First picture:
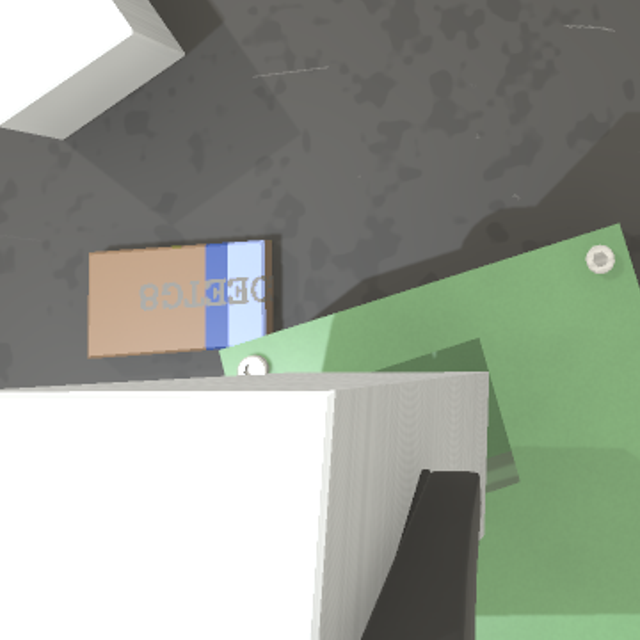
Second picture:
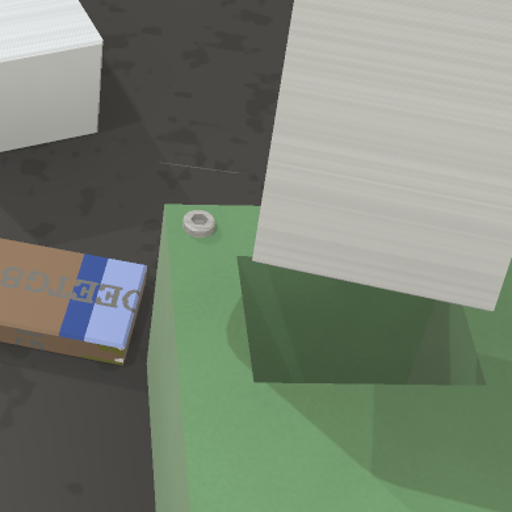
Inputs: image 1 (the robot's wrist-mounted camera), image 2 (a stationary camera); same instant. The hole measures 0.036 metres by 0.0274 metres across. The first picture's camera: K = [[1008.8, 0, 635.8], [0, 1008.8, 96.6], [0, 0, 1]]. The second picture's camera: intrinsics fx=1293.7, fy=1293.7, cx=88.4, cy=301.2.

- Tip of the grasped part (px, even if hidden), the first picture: [385, 451]
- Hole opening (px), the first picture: [406, 439]
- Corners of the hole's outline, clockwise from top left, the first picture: [294, 396], [479, 337], [520, 482], [332, 544]
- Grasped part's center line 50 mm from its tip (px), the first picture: [278, 491]
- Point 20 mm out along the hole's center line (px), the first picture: [380, 461]
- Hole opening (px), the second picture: [356, 318]
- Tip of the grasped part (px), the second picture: [380, 235]
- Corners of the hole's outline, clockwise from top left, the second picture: [236, 256], [449, 259], [486, 385], [253, 382]
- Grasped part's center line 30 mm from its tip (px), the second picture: [422, 61]
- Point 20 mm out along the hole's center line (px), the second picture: [381, 227]
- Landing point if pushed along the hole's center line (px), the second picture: [358, 314]
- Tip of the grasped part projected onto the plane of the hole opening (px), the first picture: [407, 433]

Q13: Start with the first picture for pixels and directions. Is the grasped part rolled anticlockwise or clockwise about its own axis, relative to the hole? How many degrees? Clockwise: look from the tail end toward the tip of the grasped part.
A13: Clockwise, 17 degrees

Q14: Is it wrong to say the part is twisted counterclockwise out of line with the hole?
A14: Yes

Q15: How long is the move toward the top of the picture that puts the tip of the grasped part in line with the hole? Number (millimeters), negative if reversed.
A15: -1.0

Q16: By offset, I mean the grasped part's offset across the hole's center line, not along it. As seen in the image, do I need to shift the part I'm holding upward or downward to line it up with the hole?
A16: downward

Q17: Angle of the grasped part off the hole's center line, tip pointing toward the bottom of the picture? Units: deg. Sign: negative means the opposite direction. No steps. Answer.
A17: 5

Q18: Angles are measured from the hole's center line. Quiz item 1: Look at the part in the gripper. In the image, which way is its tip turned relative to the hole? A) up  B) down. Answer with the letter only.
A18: B

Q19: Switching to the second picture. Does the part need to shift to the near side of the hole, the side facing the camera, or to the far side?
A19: near
